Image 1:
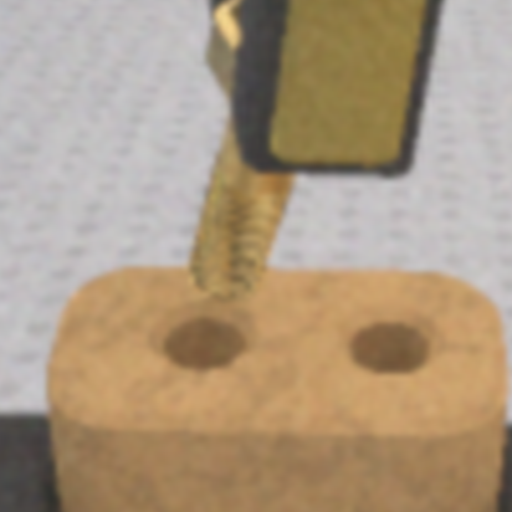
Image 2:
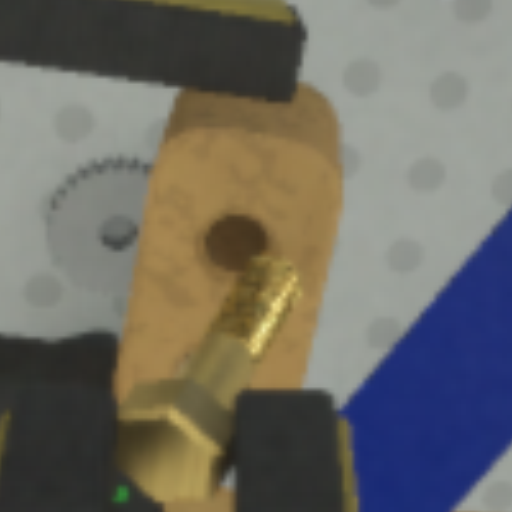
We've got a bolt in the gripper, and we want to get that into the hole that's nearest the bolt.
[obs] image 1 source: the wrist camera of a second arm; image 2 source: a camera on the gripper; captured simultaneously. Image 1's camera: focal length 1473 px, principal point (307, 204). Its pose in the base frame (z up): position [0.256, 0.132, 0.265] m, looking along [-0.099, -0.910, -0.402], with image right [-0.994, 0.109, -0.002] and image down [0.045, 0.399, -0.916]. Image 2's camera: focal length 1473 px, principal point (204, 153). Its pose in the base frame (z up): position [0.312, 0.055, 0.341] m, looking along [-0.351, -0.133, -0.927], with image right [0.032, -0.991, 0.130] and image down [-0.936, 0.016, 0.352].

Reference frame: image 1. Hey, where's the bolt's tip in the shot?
(224, 273)

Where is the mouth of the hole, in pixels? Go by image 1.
(203, 334)

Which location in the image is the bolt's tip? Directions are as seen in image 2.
(274, 278)

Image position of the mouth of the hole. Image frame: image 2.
(236, 247)

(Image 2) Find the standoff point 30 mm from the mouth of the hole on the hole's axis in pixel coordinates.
(216, 396)

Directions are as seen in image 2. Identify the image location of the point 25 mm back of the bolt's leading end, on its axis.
(174, 441)

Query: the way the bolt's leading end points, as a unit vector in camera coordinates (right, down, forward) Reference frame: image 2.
[0.37, -0.47, 0.80]

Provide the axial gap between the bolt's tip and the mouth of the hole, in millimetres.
2.7 mm

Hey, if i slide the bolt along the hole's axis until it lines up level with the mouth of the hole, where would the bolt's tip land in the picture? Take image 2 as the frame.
(275, 267)

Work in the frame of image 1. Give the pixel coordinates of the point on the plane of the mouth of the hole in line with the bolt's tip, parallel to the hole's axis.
(225, 300)

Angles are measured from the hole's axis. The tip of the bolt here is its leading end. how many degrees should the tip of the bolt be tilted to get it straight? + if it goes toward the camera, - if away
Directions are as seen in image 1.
+17.2°

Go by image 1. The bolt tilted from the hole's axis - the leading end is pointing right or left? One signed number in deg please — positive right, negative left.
-11.2

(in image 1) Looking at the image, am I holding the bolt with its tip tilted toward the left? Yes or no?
Yes

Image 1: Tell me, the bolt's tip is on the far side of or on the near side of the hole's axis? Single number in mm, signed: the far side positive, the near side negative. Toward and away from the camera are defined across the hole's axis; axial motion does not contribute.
3.9

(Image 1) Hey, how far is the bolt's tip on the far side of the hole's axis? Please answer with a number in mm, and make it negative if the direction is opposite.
3.9

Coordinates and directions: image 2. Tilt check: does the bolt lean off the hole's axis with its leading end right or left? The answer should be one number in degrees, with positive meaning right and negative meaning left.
16.6

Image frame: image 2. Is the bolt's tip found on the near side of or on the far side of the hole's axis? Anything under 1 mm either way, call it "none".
far side

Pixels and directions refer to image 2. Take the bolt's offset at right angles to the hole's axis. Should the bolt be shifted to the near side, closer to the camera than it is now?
Yes

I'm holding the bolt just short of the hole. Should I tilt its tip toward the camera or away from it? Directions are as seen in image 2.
Away from the camera.

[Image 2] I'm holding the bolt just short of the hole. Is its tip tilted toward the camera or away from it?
Toward the camera.
